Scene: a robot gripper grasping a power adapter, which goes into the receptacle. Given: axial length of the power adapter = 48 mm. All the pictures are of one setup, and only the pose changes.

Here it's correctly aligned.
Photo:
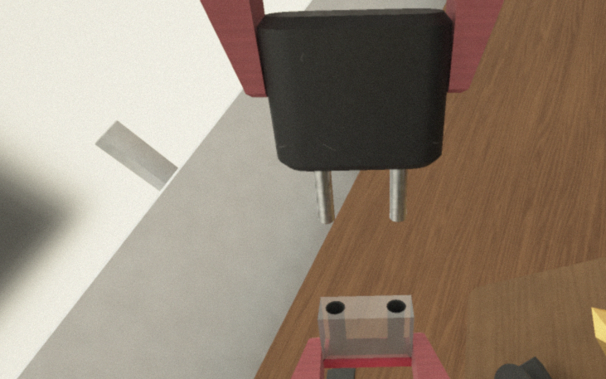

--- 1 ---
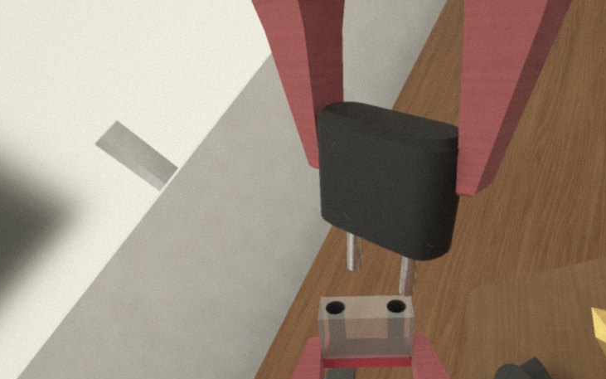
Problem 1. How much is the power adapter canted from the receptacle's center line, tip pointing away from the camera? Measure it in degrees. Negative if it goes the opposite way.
0
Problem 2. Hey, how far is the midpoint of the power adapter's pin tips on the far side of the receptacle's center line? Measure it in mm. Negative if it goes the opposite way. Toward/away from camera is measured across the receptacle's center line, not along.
0.8
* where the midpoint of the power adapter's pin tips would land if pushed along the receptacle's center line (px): (379, 304)

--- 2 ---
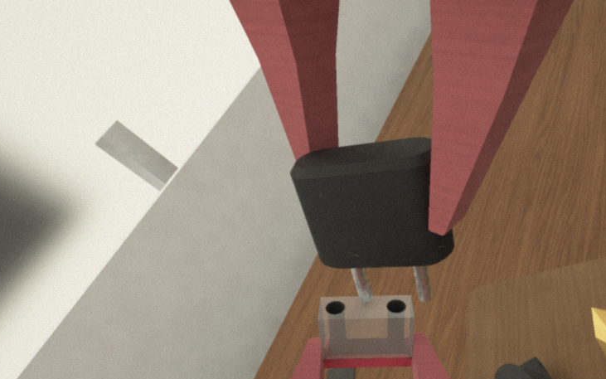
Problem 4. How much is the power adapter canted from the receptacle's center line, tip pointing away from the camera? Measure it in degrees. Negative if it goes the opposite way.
-1
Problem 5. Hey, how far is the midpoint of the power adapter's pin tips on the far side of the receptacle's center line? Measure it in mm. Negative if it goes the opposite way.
1.4
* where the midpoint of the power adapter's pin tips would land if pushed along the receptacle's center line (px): (395, 303)
